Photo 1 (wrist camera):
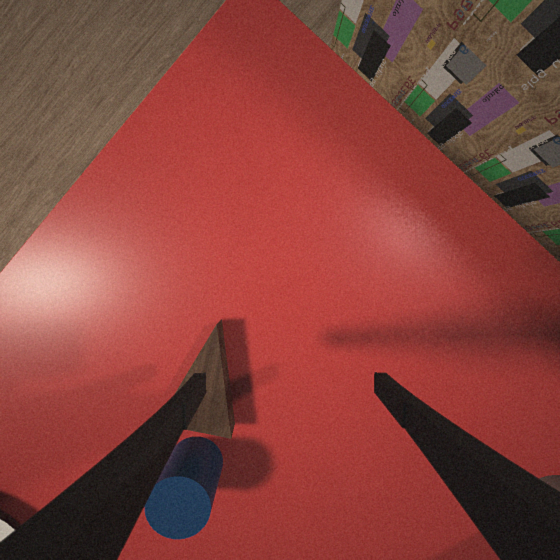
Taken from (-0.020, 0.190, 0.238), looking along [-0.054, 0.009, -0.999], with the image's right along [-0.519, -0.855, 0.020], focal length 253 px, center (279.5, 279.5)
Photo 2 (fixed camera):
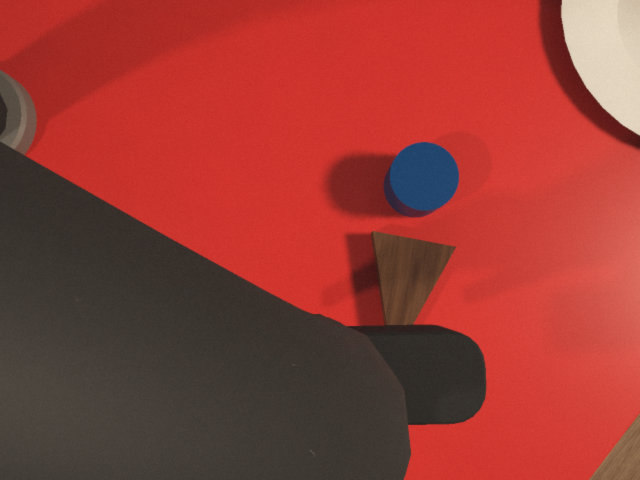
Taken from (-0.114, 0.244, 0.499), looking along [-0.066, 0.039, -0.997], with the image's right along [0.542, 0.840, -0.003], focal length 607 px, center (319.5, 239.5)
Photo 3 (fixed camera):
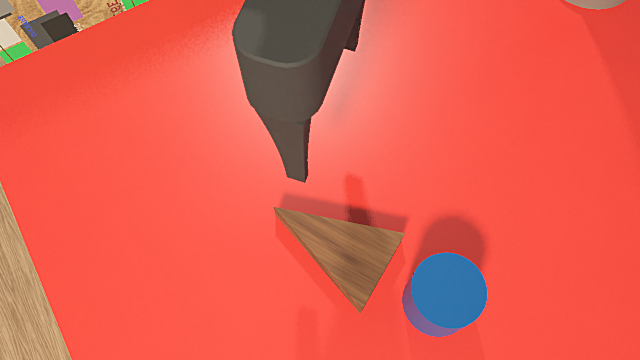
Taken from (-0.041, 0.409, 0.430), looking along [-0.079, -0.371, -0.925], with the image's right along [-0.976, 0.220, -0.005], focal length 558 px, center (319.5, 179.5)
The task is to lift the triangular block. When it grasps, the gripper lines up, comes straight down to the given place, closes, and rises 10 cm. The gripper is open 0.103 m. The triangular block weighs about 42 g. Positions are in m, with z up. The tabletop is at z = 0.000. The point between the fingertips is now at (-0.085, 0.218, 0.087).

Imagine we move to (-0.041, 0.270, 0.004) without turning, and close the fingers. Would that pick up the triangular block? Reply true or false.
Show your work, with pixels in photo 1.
Open fingertips: (157, 330) and (268, 330)
Their height above the table: 0.004 m
Way in: clear.
The fingers overlap it by 0.017 m from their tips.
Width at the pads: 0.011 m
Once gripped, the pads press on it about 20° from head-on.
Weight: about 42 g
Center of mass: (204, 390), 0.054 m horizontally from the middle of where it's gripped
The pads can hold that.
Answer: true

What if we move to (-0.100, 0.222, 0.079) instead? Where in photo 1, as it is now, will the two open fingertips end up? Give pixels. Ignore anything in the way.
(217, 399) and (375, 398)

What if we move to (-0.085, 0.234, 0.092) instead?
(181, 400) and (354, 399)
